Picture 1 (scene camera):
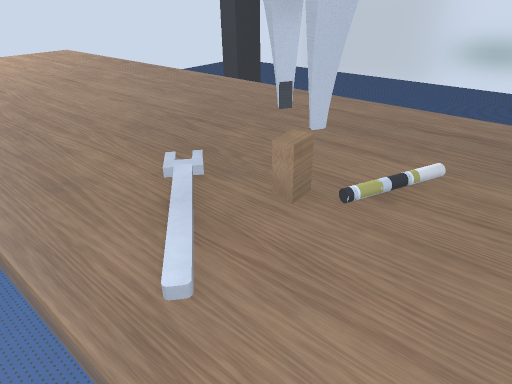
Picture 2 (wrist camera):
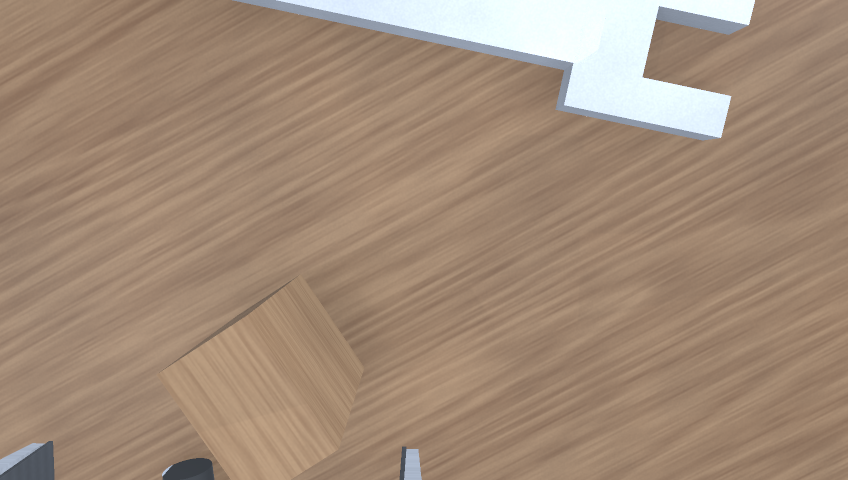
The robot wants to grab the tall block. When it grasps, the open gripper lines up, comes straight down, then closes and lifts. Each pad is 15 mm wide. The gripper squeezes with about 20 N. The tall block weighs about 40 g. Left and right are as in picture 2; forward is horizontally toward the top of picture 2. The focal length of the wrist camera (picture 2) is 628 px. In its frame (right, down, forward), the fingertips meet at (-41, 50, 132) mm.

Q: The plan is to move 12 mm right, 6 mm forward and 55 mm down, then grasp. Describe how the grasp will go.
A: It's held firmly, and lifts cleanly.

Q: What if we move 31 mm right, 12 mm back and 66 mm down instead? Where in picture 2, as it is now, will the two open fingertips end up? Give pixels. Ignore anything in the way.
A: (276, 411) and (506, 415)

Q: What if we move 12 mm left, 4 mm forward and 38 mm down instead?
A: (92, 395) and (363, 399)

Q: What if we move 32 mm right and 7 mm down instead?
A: (217, 460) and (546, 465)

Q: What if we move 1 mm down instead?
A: (57, 472) and (401, 478)
